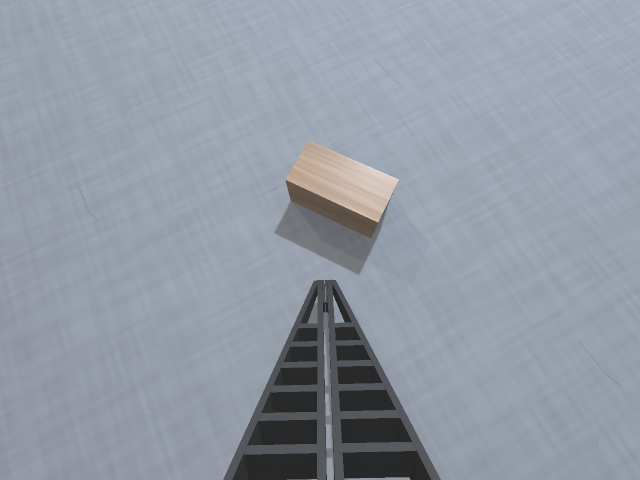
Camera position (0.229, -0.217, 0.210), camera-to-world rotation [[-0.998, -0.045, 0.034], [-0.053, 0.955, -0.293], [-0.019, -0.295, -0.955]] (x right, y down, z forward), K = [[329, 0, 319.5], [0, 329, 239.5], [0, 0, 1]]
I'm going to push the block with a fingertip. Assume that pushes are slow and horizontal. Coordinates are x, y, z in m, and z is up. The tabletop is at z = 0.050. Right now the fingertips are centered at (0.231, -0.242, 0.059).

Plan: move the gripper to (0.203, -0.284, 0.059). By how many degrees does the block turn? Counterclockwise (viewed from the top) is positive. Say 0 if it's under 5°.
31

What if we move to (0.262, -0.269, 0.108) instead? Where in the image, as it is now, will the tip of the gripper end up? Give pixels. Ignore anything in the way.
(236, 180)

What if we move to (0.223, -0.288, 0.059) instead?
(344, 195)

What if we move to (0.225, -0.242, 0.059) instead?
(336, 285)

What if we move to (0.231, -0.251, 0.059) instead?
(325, 265)

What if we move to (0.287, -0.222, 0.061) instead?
(194, 322)
